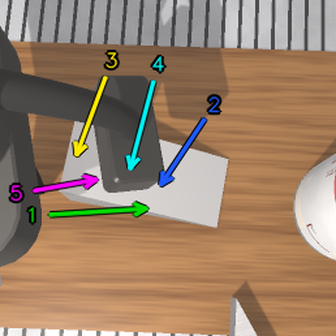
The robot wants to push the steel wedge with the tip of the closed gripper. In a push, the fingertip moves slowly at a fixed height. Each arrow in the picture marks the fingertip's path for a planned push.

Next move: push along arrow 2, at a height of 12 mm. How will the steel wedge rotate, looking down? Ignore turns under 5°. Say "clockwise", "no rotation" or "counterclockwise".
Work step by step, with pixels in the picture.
The push goes from (204, 119) to (161, 184).
In the picture, it goes mostly down.
The center of mass is at (127, 172).
The push's line passes right of the center of mass.
Pushing down, right of the center of mass, turns it clockwise.
Answer: clockwise
